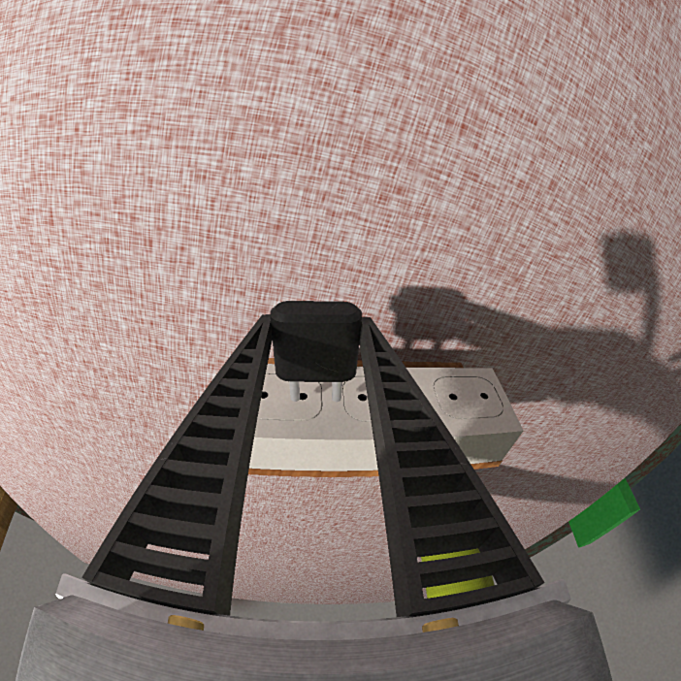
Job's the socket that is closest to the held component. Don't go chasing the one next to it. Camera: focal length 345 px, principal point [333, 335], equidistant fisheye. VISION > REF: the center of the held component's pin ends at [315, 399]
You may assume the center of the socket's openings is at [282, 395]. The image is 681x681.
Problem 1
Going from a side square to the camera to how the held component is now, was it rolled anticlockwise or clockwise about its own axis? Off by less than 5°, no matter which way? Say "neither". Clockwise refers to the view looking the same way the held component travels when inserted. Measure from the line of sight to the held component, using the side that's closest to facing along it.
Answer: neither
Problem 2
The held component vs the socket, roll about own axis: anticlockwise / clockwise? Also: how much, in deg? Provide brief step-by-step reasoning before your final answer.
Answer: Across its tip, its midline runs from [290, 398] to [340, 399]
Matched to the socket, that would run from [290, 399] to [340, 398]
So it's rolled about 1° clockwise
Answer: Clockwise, 1°
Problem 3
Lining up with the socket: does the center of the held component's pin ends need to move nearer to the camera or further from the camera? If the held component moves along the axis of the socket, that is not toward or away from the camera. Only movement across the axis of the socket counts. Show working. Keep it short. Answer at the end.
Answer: Tip at [315, 399], socket at [282, 395]
Gap along the axis ≈ 4.7 mm
Pushed straight in, it lands at [315, 405]
Its miss has a component of 9.6 px nearer to the camera
Scale that way ≈ 1.56 px/mm
Offset = 9.6 / 1.56 = 6.2 mm
Answer: Further
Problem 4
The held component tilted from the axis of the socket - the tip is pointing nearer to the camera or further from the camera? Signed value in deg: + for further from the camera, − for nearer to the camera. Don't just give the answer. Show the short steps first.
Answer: If it were straight, the held component would be seen about 42° from end-on
It's seen about 43° from end-on
Its tail end leans 43 - 42 = 1° further from the camera, so its tip points nearer to the camera
Answer: -1
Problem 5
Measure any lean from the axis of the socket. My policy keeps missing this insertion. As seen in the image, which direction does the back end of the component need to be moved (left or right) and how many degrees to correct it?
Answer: Right, 2 degrees
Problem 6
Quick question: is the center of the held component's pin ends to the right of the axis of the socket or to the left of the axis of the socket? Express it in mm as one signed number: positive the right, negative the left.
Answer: +15.6
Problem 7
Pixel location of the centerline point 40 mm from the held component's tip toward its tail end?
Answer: [315, 328]
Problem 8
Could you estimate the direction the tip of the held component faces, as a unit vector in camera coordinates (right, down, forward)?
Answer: [-0.03, 0.80, 0.60]
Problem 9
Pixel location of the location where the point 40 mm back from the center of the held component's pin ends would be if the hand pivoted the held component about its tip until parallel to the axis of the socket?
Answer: [320, 329]
